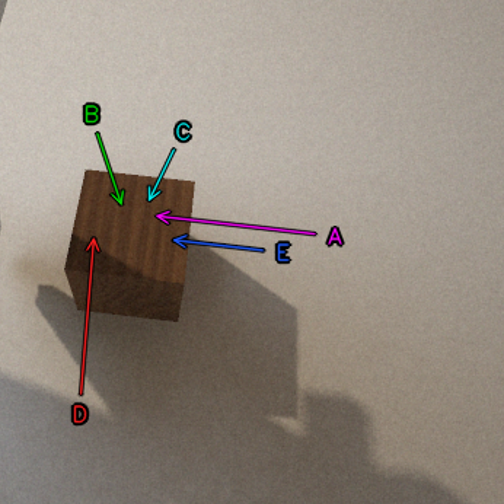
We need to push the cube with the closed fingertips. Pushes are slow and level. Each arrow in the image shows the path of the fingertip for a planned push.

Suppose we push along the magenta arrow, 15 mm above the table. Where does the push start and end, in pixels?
From [315, 233] to [157, 216]

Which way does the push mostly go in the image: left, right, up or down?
left

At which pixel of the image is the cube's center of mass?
[133, 248]

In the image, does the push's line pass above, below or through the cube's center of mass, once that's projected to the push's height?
Above it

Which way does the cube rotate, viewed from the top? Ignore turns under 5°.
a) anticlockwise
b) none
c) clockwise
a
